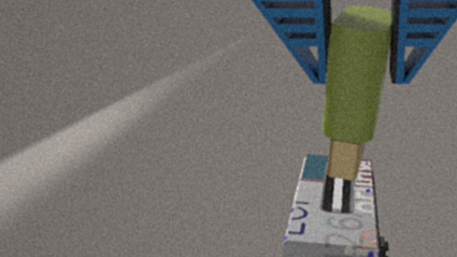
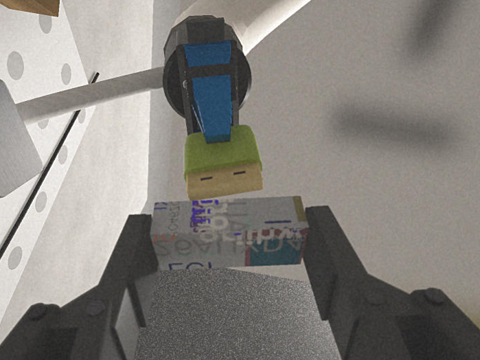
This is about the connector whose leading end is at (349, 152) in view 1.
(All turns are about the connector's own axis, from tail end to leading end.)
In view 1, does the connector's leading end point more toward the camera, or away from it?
away
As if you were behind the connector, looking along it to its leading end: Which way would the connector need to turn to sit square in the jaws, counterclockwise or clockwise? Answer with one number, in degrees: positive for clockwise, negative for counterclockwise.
-6
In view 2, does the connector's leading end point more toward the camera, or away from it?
toward
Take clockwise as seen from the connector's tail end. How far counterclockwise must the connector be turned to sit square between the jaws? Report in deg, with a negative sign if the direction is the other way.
6
